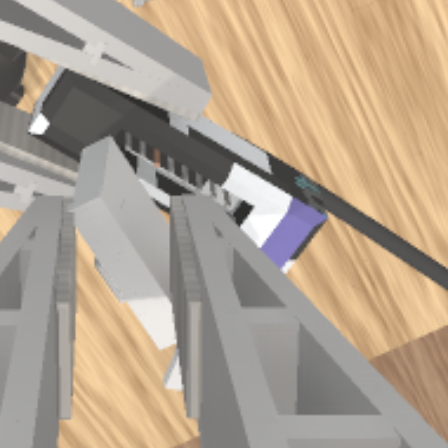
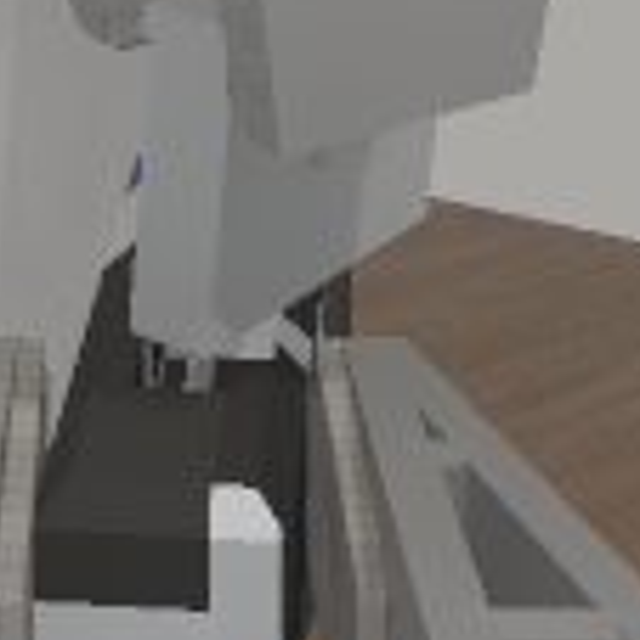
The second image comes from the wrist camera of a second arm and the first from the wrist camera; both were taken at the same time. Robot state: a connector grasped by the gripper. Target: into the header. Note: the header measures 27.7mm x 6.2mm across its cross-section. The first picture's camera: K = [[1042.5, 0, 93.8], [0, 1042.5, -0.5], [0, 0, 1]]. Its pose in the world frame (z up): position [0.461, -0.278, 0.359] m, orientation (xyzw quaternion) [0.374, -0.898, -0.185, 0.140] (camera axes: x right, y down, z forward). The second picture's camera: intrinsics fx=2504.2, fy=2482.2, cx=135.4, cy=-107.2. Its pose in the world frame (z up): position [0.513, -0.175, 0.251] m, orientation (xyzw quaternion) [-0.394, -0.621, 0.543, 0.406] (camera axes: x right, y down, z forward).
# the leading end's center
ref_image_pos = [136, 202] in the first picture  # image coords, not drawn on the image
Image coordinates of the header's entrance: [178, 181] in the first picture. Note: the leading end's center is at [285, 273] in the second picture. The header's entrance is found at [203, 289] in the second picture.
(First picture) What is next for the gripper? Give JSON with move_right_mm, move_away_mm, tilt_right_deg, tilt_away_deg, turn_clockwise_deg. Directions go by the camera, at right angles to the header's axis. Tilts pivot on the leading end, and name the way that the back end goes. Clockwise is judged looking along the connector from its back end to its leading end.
{"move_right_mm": 7.4, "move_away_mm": -1.8, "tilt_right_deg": 2, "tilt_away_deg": -4, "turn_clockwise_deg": -28}
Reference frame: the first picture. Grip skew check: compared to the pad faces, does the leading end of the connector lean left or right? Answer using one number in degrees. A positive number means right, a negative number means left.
5
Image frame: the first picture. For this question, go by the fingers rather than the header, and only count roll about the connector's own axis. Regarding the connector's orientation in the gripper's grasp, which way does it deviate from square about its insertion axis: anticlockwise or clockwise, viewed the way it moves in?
Anticlockwise
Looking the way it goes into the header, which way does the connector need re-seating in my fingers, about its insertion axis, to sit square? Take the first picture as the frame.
Clockwise
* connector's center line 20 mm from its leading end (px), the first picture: [130, 271]
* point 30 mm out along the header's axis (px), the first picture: [185, 273]
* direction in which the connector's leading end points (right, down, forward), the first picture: [0.08, -0.35, 0.93]
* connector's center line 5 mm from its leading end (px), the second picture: [293, 201]
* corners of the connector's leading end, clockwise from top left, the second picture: [128, 333], [353, 196], [425, 220], [206, 363]
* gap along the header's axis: 3.9 mm
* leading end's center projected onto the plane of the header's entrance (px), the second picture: [285, 328]
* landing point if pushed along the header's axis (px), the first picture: [136, 191]
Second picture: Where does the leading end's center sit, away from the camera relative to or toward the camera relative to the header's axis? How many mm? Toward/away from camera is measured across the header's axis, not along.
toward, 5.5 mm
